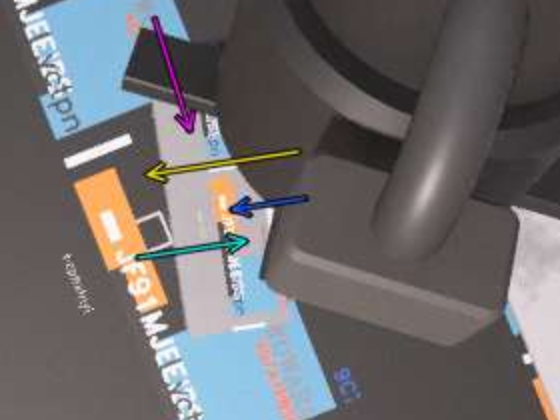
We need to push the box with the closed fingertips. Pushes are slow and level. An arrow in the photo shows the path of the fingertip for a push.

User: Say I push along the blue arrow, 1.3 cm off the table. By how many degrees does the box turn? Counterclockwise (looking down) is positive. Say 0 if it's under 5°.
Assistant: 0
